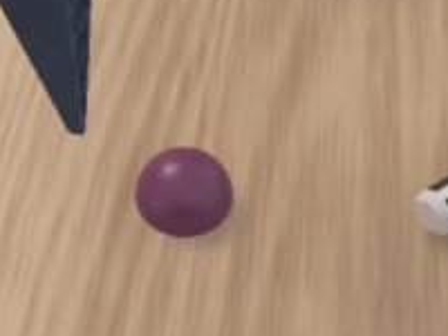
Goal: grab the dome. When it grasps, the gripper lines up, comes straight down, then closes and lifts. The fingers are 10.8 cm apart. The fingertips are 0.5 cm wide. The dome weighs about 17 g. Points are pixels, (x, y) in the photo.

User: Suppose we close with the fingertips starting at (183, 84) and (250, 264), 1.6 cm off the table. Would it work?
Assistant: No
